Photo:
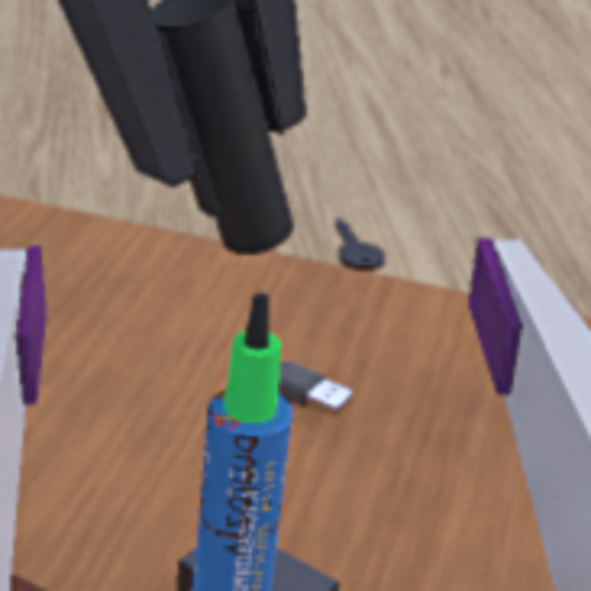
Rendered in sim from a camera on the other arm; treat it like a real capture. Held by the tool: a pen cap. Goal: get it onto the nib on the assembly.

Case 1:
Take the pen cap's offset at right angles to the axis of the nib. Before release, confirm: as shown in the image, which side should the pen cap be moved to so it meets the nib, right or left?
Right

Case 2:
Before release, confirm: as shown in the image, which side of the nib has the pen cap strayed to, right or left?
Left

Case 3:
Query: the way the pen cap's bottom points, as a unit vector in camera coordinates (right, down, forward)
[0.27, 0.74, 0.61]

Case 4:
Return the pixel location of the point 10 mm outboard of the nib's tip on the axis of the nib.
(266, 250)

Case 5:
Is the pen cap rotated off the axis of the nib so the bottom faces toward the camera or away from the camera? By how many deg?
Away, 9°

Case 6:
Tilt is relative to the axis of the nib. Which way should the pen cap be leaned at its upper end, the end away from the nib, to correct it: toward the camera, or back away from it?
Back away from it

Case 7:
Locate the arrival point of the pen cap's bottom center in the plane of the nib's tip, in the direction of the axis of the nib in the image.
(254, 271)

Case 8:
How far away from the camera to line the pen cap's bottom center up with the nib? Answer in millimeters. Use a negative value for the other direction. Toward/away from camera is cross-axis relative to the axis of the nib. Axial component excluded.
-10

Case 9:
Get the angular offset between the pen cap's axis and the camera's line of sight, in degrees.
55°

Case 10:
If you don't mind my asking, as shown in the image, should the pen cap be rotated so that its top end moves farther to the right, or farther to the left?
Its top end should move 18° farther to the right.

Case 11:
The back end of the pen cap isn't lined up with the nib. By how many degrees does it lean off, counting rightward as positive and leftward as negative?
-18°

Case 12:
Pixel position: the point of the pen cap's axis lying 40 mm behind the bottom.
(205, 54)

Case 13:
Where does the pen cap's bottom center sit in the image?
(258, 233)

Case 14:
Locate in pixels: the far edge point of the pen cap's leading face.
(258, 211)

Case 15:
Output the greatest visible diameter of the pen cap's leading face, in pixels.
75 px

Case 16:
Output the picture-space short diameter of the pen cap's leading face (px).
43 px

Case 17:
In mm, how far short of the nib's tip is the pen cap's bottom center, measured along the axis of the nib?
8 mm
